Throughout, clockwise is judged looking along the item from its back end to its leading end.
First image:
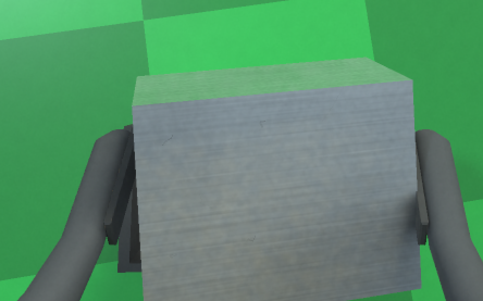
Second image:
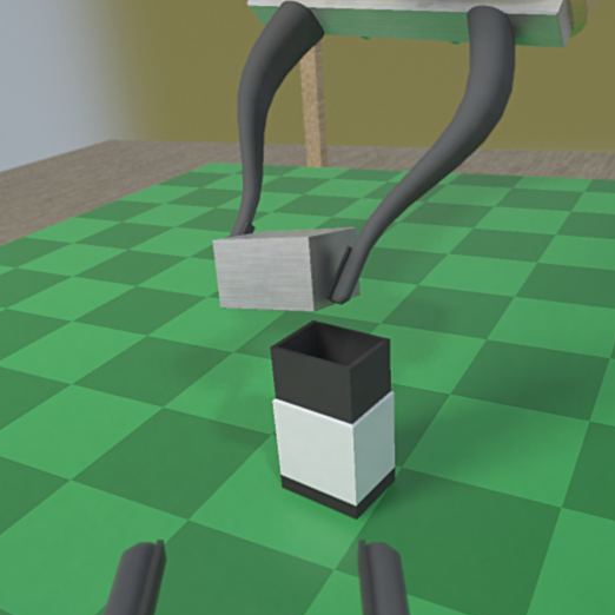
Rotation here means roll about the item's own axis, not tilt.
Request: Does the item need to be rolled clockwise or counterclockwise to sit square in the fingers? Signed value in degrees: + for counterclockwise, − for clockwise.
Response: -3
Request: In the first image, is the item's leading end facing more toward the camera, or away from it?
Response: Away
